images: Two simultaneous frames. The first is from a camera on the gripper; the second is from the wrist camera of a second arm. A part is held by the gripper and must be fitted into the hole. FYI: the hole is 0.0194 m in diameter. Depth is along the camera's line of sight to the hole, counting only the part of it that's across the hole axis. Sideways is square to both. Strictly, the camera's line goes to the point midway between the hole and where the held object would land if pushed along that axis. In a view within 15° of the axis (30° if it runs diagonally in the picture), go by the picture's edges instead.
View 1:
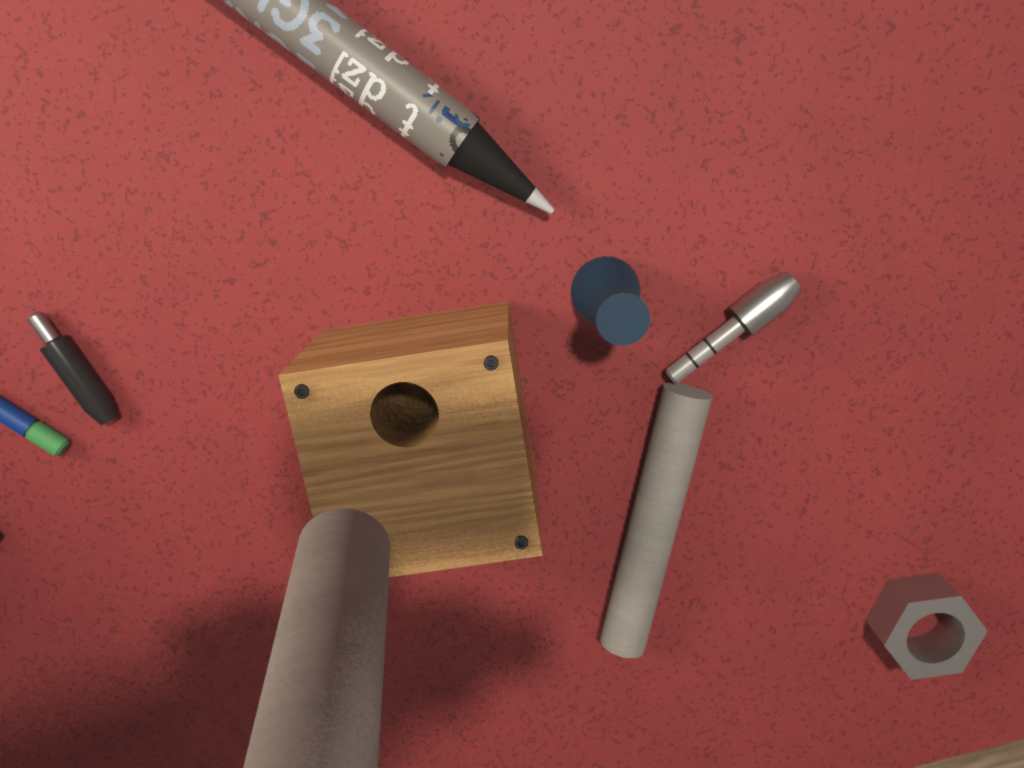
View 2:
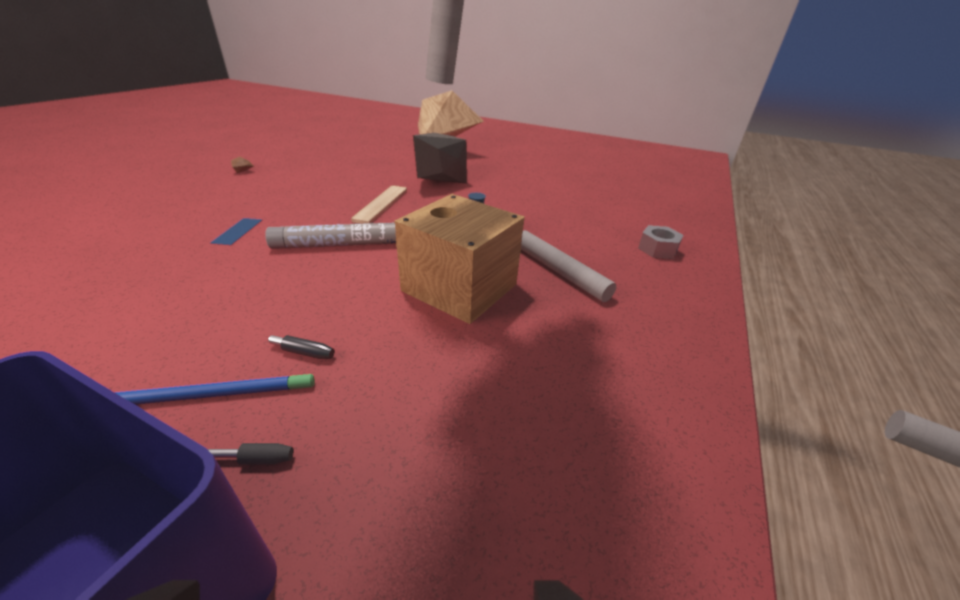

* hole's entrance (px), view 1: [404, 415]
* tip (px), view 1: [344, 548]
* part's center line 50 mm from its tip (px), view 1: [313, 760]
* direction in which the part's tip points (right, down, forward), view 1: [-0.10, -0.37, 0.92]
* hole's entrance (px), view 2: [443, 212]
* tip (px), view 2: [439, 81]
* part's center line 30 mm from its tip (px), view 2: [446, 21]
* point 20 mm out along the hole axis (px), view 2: [443, 185]
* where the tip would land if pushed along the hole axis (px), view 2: [441, 211]
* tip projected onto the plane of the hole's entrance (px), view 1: [401, 408]
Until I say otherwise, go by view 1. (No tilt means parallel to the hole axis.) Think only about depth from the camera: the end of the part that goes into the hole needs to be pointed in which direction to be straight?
Away from the camera
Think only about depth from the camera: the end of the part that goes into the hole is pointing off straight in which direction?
Toward the camera
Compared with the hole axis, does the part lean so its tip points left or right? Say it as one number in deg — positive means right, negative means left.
-8
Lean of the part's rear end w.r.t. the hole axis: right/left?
right
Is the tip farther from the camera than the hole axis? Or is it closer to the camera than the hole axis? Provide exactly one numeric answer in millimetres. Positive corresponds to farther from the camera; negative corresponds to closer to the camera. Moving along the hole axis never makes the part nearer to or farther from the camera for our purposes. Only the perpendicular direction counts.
-1
